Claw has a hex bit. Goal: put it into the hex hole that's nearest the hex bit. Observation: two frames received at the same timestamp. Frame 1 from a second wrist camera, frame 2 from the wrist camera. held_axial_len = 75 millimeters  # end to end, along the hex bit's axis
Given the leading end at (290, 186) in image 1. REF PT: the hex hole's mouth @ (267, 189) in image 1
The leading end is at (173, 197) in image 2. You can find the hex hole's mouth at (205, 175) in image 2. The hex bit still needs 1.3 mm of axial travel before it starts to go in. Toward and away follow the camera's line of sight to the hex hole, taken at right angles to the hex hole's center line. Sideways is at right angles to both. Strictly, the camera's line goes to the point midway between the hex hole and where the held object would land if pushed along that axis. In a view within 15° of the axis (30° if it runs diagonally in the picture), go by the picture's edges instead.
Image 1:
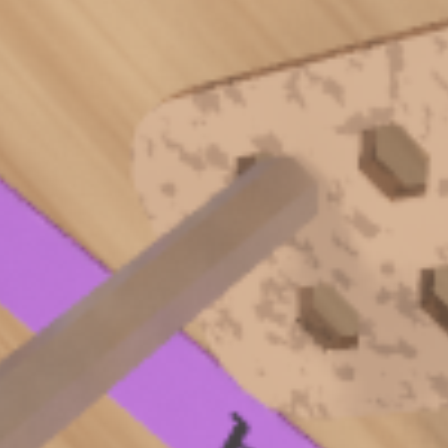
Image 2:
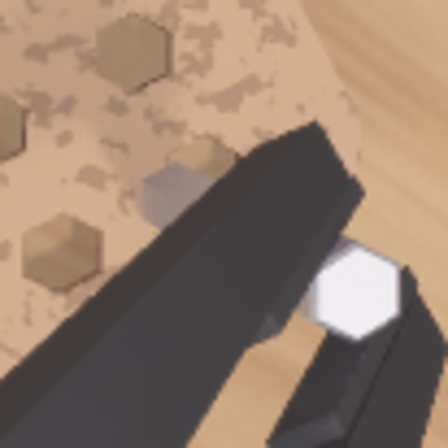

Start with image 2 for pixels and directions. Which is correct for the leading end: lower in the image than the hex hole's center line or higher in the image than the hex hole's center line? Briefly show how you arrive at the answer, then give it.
Leading end at (173, 197), hex hole at (205, 175)
Gap along the axis ≈ 1.3 mm
Pushed straight in, it lands at (171, 196)
Its miss has a component of 19.3 px down in the image
Scale that way ≈ 8.06 px/mm
Offset = 19.3 / 8.06 = 2.4 mm
Answer: Lower
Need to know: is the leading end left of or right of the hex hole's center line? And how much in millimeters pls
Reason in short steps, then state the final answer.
Leading end at (173, 197), hex hole at (205, 175)
Gap along the axis ≈ 1.3 mm
Pushed straight in, it lands at (171, 196)
Its miss has a component of 34.9 px left
Scale that way ≈ 8.43 px/mm
Offset = 34.9 / 8.43 = 4.1 mm
Answer: Left, 4.1 mm
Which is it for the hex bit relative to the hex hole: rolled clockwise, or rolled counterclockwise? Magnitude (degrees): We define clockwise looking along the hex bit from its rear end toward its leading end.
Counterclockwise, 2°
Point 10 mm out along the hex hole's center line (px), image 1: (216, 229)
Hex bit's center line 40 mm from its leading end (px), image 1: (65, 368)
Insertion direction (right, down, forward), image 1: [0.52, -0.51, 0.68]
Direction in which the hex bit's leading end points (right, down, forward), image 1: [0.52, -0.51, 0.68]
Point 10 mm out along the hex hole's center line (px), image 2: (224, 183)
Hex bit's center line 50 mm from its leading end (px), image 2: (281, 253)
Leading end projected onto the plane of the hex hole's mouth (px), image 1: (296, 181)
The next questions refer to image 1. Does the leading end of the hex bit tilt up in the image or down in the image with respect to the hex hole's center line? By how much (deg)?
0°
